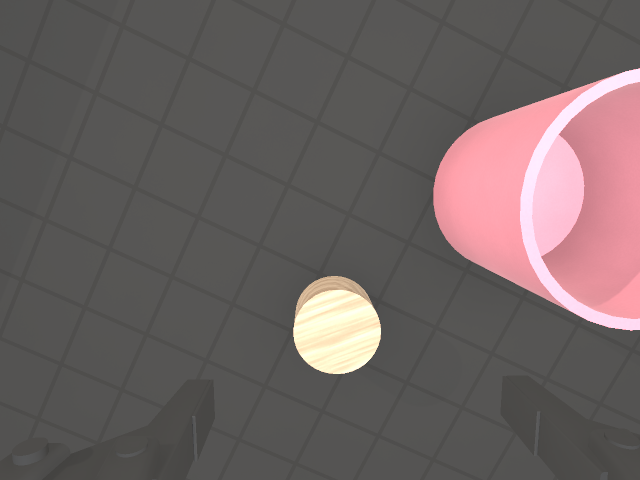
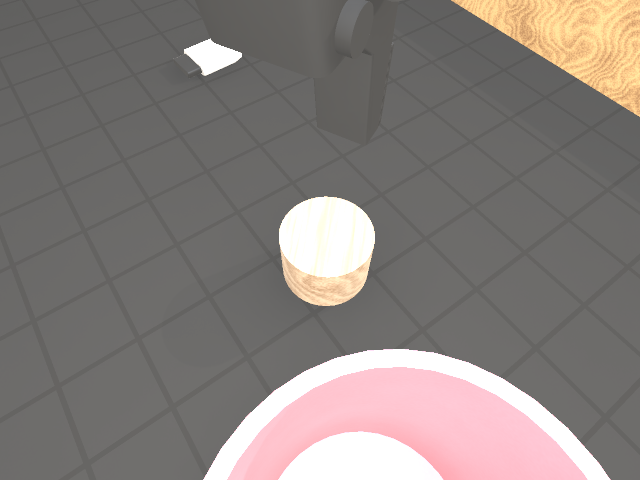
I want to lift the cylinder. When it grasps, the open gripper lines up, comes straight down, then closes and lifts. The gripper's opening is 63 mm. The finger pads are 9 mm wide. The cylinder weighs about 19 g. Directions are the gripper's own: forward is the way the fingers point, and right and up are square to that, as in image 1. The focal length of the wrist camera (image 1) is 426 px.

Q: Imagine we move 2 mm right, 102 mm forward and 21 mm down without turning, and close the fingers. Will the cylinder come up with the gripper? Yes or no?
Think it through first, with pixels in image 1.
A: Open fingertips: (269, 328) and (405, 327)
Their height above the table: 18 mm
Way in: clear.
The fingers overlap it by 9 mm from their tips.
Width at the pads: 37 mm
Once gripped, the pads press on it head-on.
Weight: about 19 g
Center of mass: (335, 322), 1 mm horizontally from the middle of where it's gripped
The pads can hold that.
Answer: Yes
